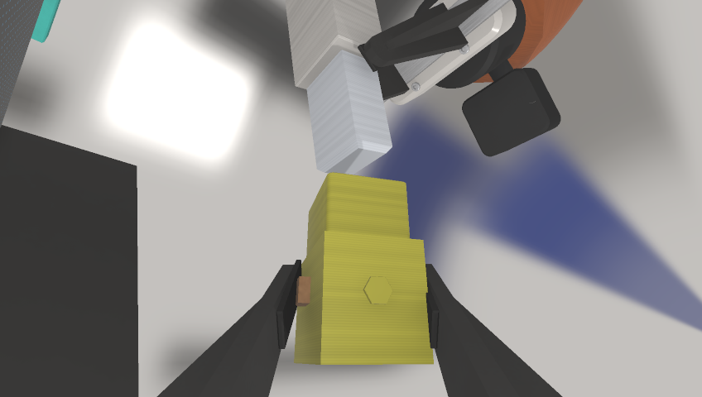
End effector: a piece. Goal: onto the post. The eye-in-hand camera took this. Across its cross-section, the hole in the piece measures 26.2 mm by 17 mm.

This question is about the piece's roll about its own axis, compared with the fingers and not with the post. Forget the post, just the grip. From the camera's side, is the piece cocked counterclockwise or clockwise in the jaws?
clockwise
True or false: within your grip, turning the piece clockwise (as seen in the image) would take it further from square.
True
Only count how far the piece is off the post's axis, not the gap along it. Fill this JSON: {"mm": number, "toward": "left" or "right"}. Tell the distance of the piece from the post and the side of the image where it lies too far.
{"mm": 2.3, "toward": "left"}
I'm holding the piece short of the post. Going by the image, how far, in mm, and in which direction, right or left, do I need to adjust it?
2.3 mm, right
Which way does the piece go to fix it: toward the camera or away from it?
Away from the camera, 4.1 mm.
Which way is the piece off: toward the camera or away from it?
Toward the camera, 4.1 mm.
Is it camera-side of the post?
Yes.
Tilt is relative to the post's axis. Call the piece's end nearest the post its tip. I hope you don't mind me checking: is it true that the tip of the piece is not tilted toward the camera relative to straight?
Yes
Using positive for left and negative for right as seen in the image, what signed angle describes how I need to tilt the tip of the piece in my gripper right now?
8°
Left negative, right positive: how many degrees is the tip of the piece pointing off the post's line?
8°
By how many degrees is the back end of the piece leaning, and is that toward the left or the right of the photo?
8°, toward the left.
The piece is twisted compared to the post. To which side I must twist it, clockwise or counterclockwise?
Clockwise
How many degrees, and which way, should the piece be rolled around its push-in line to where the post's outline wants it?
19° clockwise.
